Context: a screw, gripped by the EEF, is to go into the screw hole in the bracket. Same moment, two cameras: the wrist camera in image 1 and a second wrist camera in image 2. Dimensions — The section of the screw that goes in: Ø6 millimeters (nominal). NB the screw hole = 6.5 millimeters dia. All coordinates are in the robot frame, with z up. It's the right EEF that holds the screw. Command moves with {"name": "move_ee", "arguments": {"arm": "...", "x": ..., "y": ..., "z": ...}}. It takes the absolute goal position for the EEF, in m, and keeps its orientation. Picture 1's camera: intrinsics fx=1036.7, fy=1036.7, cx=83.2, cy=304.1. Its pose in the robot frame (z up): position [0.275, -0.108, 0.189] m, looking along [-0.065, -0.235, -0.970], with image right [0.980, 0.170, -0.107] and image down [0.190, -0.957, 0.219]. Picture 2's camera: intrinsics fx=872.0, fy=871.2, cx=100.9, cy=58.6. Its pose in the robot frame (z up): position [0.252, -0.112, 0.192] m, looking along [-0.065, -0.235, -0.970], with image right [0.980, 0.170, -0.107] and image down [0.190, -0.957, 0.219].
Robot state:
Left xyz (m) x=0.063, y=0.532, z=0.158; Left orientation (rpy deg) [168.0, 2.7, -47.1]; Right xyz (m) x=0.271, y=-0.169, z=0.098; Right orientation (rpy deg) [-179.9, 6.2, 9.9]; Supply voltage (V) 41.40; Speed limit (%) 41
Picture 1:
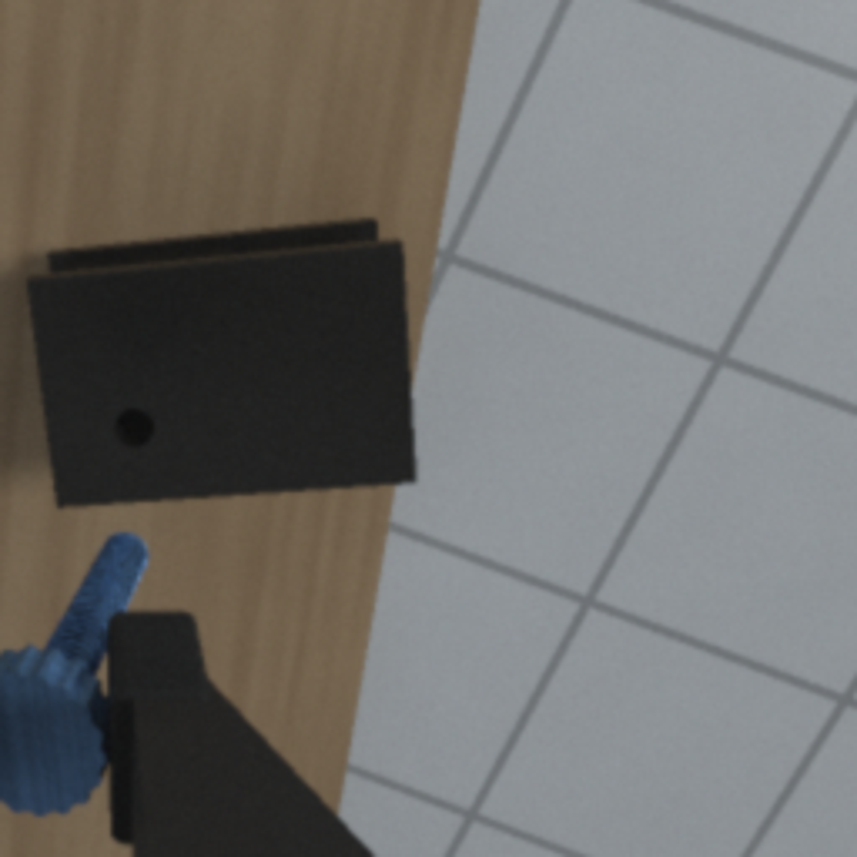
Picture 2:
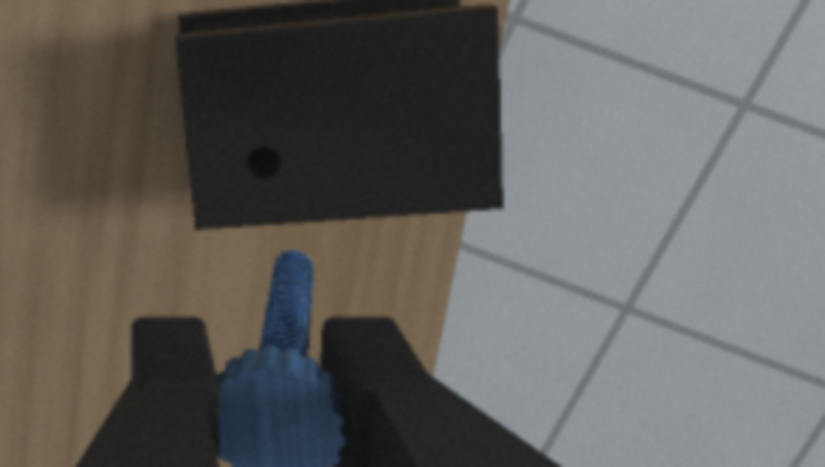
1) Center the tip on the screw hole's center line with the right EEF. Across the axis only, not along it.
{"name": "move_ee", "arguments": {"arm": "right", "x": 0.269, "y": -0.168, "z": 0.098}}

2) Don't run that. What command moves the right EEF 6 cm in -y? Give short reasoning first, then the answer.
Now at x=0.271, y=-0.169, z=0.098
Move by x=0.000, y=-0.060, z=0.000
x: 0.271 + 0.000 = 0.271
y: -0.169 - 0.060 = -0.229
z: 0.098 + 0.000 = 0.098
Final answer: {"name": "move_ee", "arguments": {"arm": "right", "x": 0.271, "y": -0.229, "z": 0.098}}
